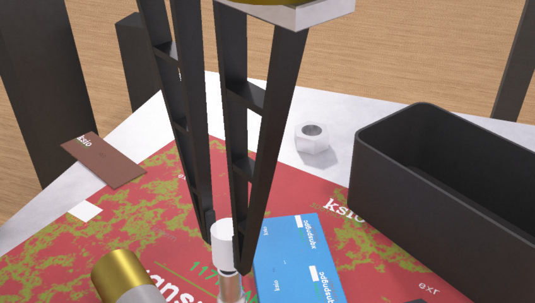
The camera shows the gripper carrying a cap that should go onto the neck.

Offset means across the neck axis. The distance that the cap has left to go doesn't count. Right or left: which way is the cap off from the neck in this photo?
It's off to the right.

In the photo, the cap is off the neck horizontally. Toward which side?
The right side

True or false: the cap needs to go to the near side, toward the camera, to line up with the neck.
False

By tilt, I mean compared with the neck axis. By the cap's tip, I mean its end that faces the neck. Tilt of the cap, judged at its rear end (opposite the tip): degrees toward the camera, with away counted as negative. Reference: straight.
-7°
